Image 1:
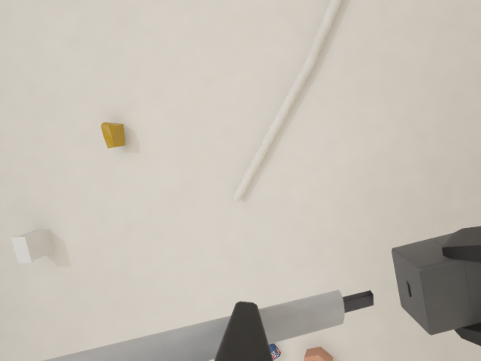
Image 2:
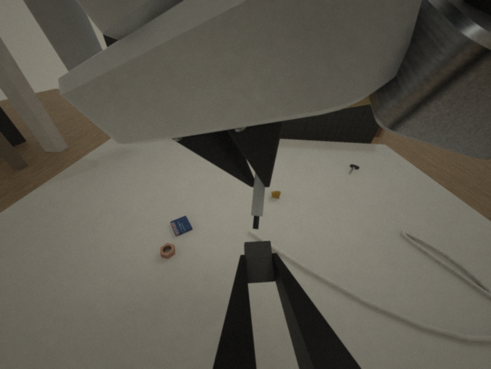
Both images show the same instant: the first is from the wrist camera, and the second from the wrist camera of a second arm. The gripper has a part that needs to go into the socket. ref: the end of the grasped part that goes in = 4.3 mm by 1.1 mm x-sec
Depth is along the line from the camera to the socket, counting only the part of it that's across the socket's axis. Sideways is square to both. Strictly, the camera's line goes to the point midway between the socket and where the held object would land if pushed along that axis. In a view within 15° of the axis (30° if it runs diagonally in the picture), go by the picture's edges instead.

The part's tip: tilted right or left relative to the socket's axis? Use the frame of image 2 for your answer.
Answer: Left
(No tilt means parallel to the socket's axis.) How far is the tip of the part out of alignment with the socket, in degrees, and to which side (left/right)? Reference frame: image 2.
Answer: 10 degrees, left
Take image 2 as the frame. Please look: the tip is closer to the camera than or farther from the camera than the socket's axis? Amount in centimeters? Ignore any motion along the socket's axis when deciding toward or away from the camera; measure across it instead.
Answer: 0.00 cm
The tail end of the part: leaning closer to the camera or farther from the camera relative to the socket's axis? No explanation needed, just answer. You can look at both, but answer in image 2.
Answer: Closer
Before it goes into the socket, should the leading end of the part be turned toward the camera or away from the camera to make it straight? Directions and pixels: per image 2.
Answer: toward
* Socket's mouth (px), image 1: (409, 289)
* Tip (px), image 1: (372, 298)
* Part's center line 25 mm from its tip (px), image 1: (280, 322)
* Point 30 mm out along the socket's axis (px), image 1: (293, 319)
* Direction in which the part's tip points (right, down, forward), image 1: [0.95, -0.12, 0.29]
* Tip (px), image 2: (255, 229)
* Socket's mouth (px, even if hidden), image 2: (256, 242)
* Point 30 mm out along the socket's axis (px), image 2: (253, 202)
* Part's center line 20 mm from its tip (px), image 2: (258, 201)
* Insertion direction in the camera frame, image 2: [0.06, 0.89, -0.45]
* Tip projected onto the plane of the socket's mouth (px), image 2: (256, 242)
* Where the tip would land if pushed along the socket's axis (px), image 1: (409, 289)
